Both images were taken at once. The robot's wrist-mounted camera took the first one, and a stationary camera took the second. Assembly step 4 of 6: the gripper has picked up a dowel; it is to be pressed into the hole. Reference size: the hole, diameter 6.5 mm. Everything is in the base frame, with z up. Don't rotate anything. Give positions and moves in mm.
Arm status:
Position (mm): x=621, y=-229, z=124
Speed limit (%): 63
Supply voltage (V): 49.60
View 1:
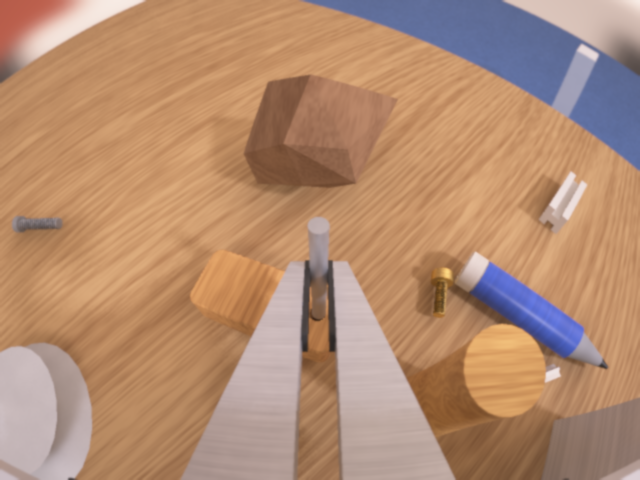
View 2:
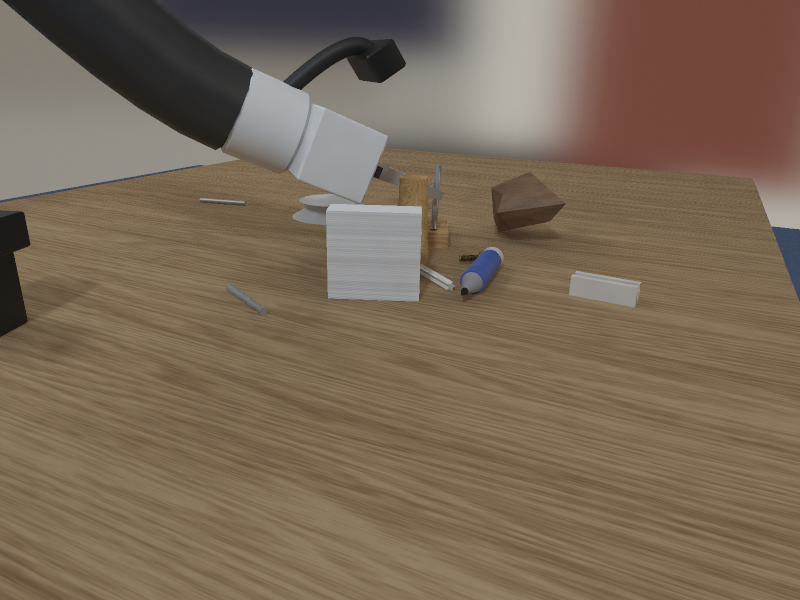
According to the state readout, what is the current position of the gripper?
x=621, y=-229, z=124
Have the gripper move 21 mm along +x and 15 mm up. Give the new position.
x=642, y=-229, z=139
